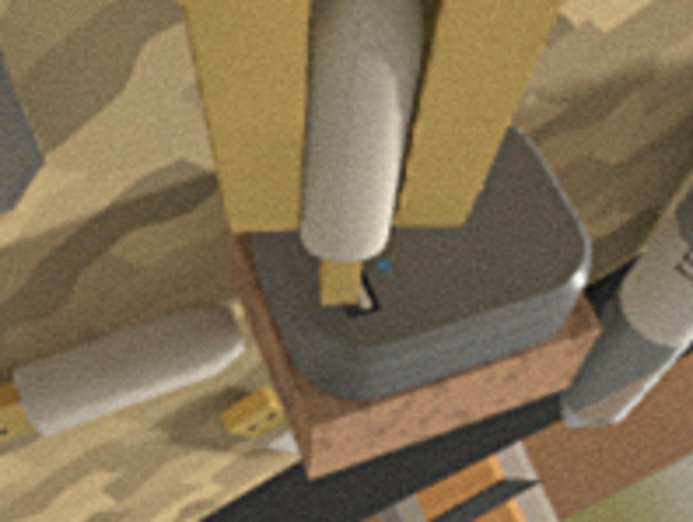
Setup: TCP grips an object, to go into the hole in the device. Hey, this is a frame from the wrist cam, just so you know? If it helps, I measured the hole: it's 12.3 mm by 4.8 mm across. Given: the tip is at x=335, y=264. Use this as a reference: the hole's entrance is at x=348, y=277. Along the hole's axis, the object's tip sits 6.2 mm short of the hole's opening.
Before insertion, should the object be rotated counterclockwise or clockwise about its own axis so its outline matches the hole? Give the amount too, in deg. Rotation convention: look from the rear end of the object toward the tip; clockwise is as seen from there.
Counterclockwise, 17°
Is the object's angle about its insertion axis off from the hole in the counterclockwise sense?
No.
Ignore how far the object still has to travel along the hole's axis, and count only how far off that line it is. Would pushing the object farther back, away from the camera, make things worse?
No
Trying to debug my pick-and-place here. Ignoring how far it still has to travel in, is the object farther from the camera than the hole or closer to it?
Closer
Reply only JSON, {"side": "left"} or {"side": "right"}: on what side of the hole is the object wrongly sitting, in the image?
{"side": "left"}
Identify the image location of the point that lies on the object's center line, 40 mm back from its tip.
x=360, y=44
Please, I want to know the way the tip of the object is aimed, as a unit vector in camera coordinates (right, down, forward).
[-0.07, 0.41, 0.91]
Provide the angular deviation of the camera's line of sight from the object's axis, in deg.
32°
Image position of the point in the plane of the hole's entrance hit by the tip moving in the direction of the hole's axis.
x=333, y=288
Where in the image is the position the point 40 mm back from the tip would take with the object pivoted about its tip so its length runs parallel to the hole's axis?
x=353, y=46
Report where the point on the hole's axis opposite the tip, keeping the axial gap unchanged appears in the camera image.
x=351, y=253
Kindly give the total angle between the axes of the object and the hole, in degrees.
1°
